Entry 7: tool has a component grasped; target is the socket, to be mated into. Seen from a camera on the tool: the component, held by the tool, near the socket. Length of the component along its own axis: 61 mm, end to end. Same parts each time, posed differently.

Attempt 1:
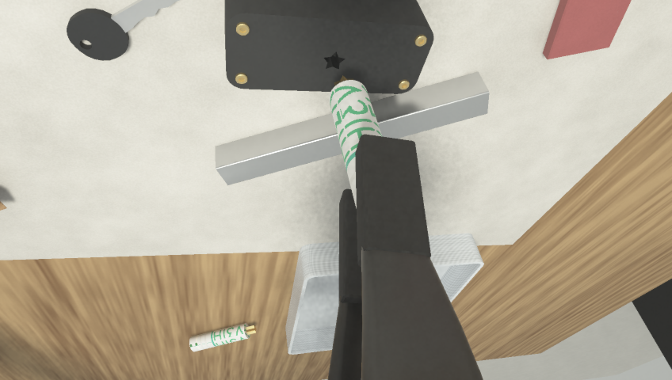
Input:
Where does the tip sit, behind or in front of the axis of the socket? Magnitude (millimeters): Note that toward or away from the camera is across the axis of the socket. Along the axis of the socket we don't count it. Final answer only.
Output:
behind, 1 mm

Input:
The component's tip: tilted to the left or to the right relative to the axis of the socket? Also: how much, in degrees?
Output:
left, 1°

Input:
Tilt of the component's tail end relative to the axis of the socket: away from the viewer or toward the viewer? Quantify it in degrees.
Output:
0°

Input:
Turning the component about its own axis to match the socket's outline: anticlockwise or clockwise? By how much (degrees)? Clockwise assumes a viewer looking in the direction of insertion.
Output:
clockwise, 17°

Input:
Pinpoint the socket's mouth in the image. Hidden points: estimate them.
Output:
x=333, y=61

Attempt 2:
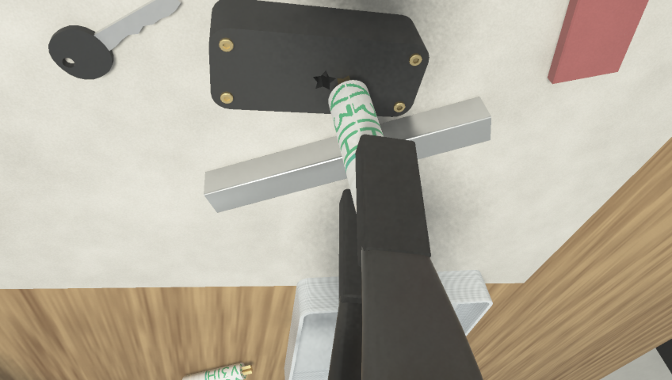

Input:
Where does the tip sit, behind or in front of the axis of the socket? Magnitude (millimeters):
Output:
behind, 3 mm

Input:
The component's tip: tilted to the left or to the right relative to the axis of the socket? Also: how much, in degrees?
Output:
left, 2°

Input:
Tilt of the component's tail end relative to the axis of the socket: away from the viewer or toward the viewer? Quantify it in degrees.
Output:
away, 5°

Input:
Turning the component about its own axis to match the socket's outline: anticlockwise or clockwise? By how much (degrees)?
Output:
anticlockwise, 17°

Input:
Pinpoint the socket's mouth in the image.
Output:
x=324, y=80

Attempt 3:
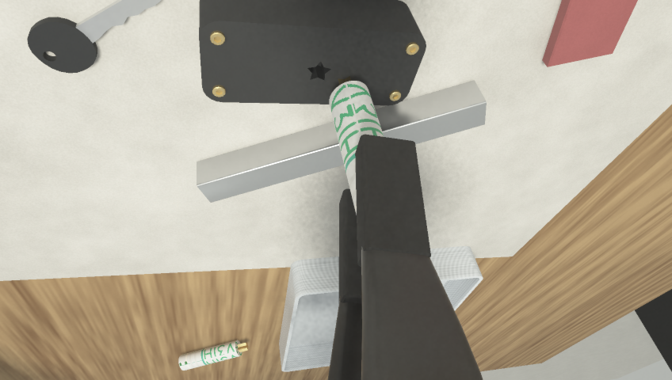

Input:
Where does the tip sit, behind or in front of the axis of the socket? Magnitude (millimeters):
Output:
behind, 8 mm

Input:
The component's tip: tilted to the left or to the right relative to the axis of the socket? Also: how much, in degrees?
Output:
0°

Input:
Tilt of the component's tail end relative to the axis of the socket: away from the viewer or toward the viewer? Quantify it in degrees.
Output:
0°

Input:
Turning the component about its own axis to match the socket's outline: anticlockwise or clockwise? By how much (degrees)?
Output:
anticlockwise, 18°

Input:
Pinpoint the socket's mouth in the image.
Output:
x=318, y=71

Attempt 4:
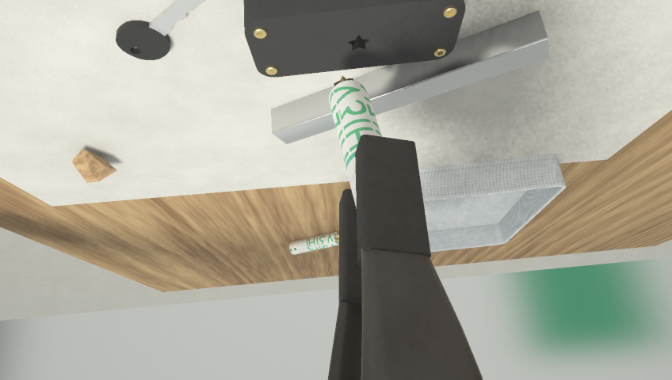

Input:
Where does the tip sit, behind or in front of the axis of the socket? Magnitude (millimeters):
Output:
behind, 3 mm

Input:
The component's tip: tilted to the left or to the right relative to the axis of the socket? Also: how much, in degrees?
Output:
left, 7°

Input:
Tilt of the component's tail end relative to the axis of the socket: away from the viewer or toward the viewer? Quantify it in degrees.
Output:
toward, 14°

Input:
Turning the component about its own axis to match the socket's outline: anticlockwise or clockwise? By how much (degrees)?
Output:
clockwise, 6°

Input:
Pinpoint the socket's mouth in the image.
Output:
x=358, y=43

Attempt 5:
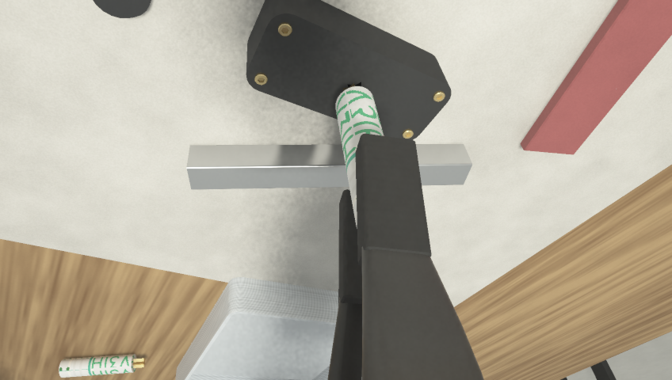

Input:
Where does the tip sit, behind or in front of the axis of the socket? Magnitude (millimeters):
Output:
in front, 2 mm

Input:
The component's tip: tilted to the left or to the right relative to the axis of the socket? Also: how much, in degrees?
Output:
0°

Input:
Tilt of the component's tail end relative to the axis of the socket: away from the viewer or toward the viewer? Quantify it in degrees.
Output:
0°

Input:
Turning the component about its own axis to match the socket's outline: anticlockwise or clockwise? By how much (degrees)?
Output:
clockwise, 19°

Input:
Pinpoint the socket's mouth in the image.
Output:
x=355, y=90

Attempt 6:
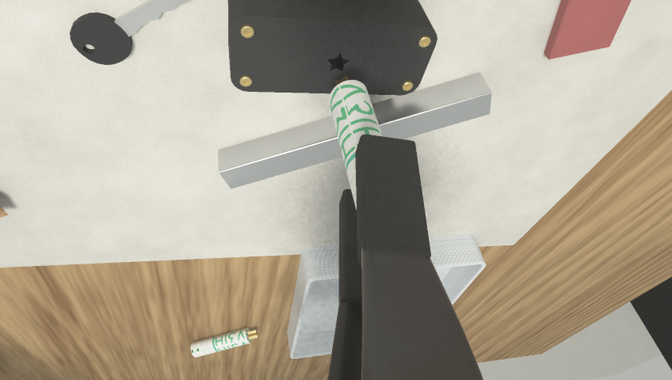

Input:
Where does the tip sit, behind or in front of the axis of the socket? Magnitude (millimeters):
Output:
0 mm

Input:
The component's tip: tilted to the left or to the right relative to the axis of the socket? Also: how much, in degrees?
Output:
0°

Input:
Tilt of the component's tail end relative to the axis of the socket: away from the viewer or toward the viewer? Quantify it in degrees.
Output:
0°

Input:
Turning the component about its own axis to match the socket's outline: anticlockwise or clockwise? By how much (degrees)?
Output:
0°

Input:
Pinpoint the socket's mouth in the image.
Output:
x=338, y=63

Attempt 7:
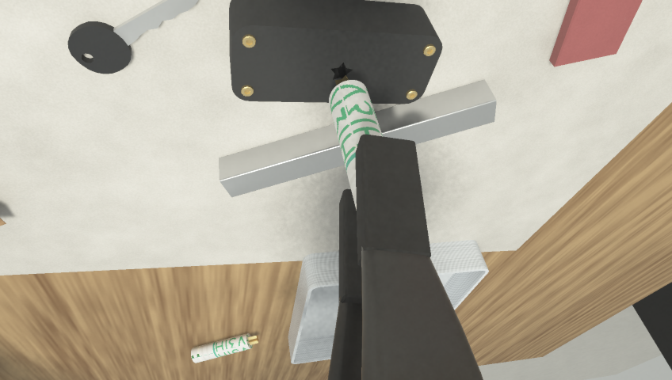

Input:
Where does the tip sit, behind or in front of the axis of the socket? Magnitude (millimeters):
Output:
0 mm

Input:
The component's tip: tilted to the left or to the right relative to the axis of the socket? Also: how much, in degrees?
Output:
0°

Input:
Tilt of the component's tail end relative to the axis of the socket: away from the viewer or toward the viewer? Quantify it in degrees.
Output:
0°

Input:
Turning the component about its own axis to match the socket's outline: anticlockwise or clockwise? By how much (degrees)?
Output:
0°

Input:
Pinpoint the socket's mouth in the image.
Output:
x=341, y=72

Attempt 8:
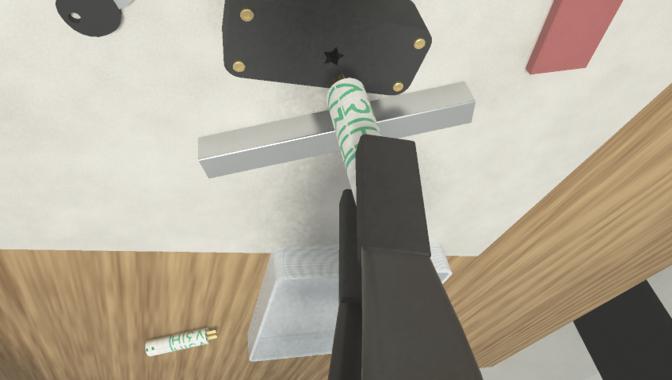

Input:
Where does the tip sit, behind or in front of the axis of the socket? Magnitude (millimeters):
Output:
0 mm

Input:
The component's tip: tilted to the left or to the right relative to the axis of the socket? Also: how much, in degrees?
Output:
left, 1°

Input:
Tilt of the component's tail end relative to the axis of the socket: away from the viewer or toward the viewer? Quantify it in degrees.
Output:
away, 2°

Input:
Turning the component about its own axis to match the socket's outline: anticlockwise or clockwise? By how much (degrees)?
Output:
clockwise, 12°

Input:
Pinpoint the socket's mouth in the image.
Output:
x=333, y=56
